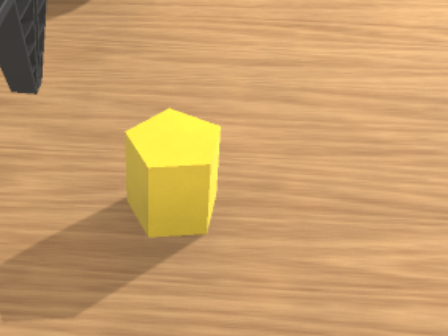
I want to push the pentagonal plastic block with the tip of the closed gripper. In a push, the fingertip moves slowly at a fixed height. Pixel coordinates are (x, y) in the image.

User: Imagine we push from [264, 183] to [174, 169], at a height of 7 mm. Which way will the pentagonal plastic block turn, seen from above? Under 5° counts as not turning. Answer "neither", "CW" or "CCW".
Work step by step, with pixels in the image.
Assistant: In the image, it goes mostly left.
The center of mass is at [174, 174]. Projected to the push's height, it's at [173, 196].
The push's line passes above the center of mass.
Pushing left, above the center of mass, turns it counterclockwise.
Answer: CCW
